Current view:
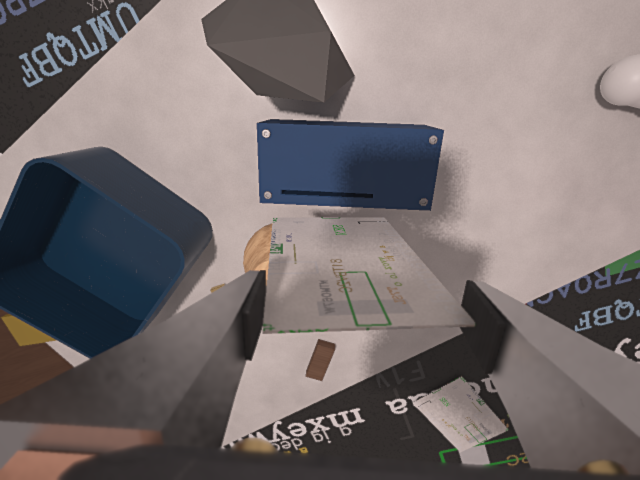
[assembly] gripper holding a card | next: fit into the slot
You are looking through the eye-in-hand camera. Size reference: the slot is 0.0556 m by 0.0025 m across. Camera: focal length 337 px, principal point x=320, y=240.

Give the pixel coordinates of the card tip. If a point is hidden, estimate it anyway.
x=329, y=218

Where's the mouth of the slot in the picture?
x=326, y=194

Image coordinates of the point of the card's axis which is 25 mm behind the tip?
x=337, y=237

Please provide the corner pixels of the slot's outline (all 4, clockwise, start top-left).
x=281, y=190, x=373, y=194, x=372, y=198, x=281, y=194

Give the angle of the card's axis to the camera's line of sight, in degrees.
20

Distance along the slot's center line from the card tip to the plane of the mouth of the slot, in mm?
Hard to tell when looking along the axis: roughly 27 to 48 mm. A look from the side would help.

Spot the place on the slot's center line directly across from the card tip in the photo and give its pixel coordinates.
x=324, y=218

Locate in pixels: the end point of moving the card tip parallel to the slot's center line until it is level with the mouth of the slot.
x=331, y=194

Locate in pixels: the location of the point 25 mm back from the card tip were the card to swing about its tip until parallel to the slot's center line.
x=328, y=237

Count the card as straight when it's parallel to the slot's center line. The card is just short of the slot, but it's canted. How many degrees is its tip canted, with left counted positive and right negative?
+8°

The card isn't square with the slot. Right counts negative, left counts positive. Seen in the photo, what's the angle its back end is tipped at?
-8°

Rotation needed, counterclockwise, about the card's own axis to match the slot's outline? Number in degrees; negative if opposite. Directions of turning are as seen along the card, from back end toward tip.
0
